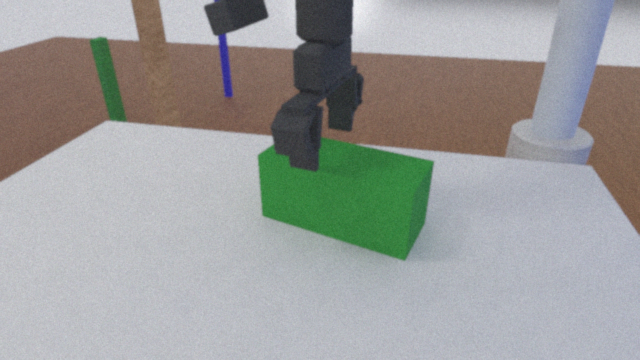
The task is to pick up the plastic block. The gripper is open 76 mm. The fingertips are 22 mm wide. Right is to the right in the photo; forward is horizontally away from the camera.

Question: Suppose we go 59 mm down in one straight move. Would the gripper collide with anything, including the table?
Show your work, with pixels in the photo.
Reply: Path of the gripper's tip: [323, 146] to [323, 204]
Height above the table: 70 mm to 12 mm
After 57 mm, the body of the gripper hits the plastic block at [344, 142].
Answer: Yes.
